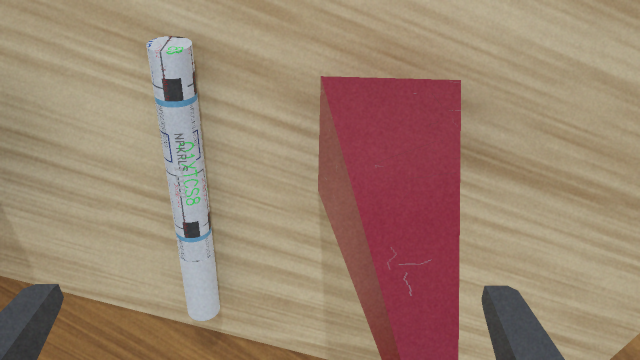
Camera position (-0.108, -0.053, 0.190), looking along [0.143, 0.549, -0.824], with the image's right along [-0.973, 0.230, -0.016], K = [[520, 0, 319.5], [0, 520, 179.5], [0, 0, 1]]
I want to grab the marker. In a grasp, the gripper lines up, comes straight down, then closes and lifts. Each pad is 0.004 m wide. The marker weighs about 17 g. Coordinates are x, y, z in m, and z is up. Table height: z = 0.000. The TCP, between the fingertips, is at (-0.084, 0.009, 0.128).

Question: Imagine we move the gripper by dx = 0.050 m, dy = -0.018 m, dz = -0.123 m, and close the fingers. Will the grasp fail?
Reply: Yes.
